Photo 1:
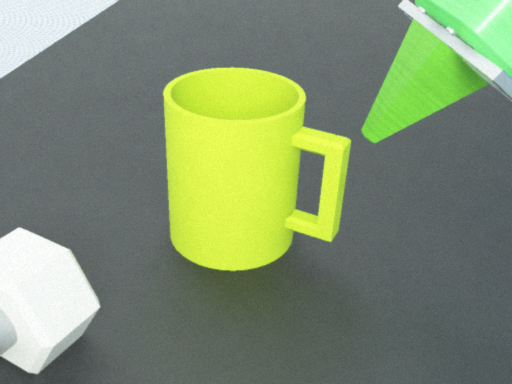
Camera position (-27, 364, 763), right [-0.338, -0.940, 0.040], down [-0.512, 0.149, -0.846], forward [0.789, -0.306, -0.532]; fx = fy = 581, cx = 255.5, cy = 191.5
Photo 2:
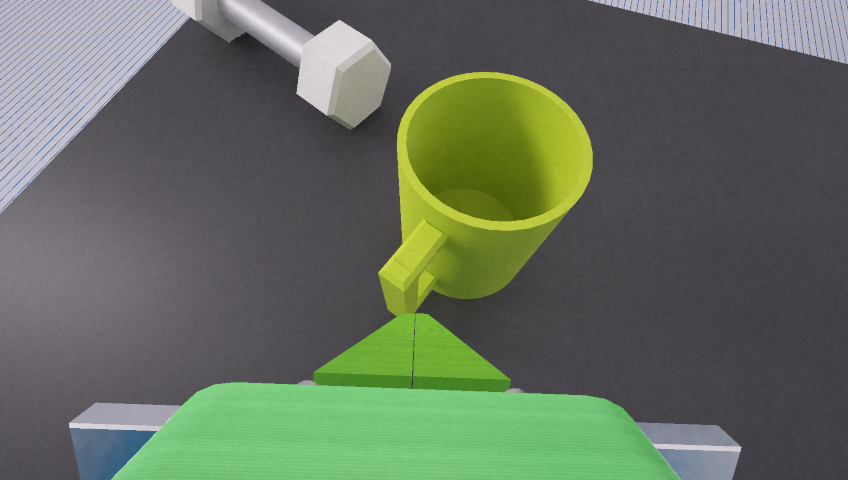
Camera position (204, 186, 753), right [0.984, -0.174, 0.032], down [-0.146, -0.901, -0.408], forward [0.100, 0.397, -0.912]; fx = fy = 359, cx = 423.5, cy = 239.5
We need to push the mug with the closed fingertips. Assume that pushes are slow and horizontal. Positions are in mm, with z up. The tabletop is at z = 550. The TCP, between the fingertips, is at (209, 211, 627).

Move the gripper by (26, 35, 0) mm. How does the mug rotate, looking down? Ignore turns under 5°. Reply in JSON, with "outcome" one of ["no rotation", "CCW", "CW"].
{"outcome": "no rotation"}

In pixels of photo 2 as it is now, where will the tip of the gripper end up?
(466, 222)

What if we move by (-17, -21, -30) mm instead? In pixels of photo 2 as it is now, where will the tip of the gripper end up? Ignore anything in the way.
(381, 395)

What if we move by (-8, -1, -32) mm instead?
(396, 342)

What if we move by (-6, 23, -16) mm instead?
(392, 277)

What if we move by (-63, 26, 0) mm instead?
(230, 278)

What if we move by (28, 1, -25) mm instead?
(479, 319)

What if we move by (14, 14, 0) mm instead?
(446, 275)
